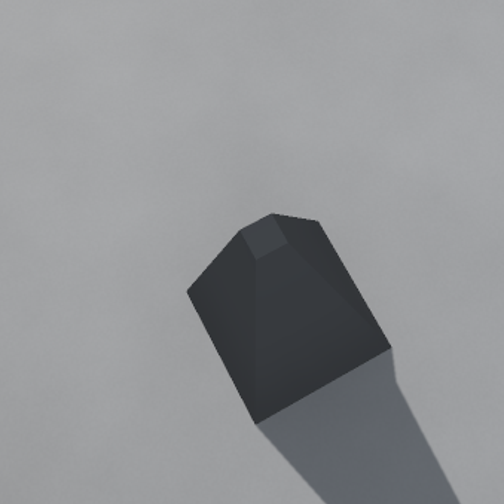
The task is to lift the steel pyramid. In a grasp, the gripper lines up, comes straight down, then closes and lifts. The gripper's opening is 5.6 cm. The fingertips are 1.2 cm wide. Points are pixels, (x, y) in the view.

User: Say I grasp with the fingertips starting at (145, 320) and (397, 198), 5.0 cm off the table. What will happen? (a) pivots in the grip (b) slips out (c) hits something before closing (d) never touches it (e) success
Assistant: e
